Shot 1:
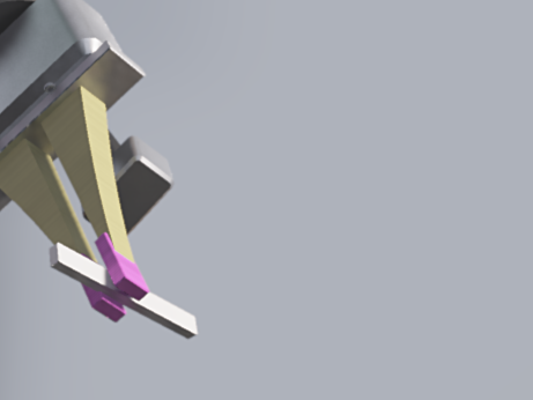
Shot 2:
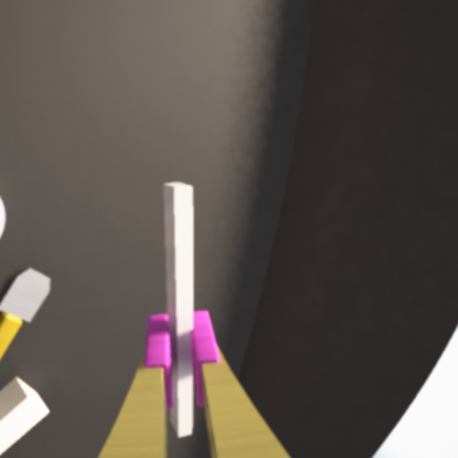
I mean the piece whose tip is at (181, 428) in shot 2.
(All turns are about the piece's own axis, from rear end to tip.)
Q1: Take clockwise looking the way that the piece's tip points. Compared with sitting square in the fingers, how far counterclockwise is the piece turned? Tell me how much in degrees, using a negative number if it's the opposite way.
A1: 17.9
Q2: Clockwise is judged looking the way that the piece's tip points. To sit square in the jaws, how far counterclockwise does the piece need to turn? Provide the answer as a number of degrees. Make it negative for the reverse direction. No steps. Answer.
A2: -17.9
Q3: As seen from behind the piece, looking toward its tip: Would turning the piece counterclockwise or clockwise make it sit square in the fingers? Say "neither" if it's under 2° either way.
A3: Clockwise
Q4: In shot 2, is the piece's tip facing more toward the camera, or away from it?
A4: Away
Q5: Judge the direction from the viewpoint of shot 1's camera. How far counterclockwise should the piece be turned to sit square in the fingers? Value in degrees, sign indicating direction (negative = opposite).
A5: 17.9
